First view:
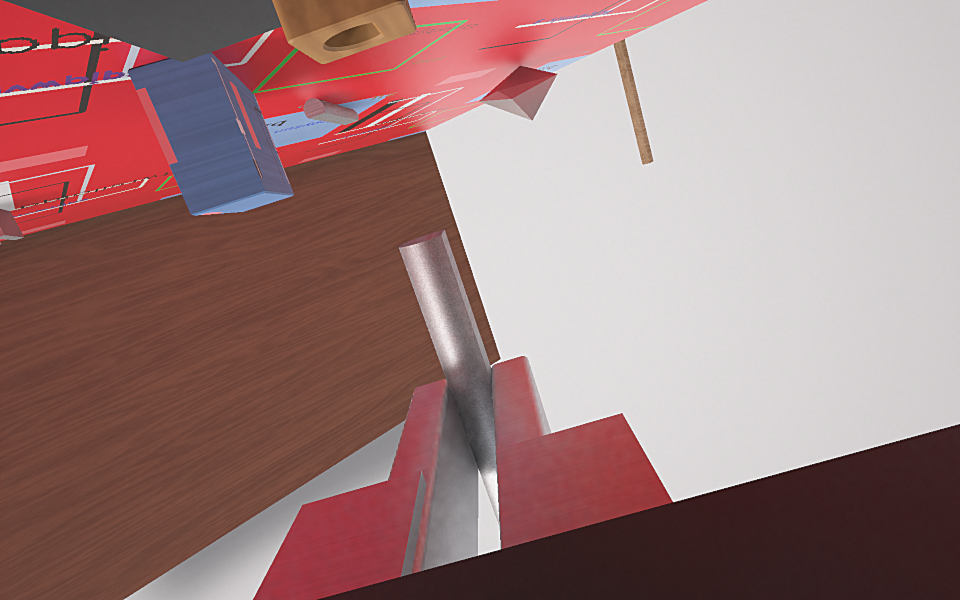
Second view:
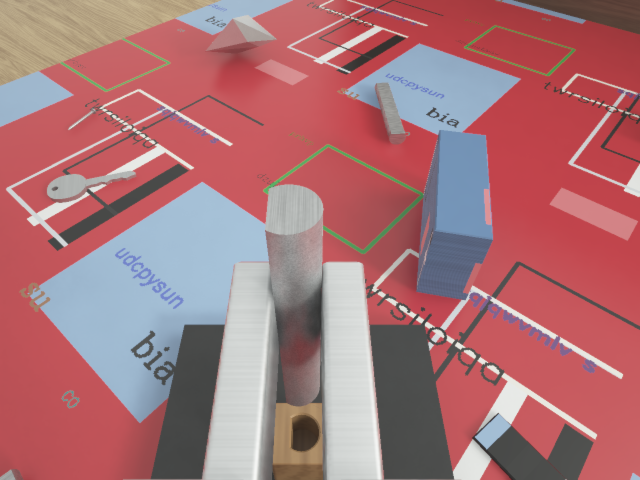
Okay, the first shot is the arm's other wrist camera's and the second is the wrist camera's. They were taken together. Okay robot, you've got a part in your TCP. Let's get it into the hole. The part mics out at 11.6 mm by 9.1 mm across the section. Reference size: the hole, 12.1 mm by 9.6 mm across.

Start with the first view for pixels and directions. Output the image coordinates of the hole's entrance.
(358,37)
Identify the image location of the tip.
(426,237)
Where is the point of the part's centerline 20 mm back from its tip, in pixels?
(459,331)
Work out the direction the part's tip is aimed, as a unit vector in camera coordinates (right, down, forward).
[-0.31, -0.92, -0.23]
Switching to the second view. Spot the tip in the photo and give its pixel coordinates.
(298,385)
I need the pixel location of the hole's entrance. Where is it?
(301,432)
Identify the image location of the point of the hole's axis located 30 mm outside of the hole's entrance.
(299,396)
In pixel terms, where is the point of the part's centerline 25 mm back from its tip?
(296,341)
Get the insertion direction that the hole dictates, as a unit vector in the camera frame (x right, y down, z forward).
[0.00, 0.66, 0.75]
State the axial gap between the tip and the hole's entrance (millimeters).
37.7 mm
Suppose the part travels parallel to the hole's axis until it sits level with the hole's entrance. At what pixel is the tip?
(301,431)
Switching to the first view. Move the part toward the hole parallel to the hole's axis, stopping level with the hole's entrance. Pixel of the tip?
(358,37)
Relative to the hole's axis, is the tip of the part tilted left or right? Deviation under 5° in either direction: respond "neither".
neither
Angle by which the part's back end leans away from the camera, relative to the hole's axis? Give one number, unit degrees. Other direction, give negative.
0
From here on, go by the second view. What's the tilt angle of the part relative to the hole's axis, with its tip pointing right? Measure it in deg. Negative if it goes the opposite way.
0
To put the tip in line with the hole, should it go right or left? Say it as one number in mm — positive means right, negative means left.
-0.1
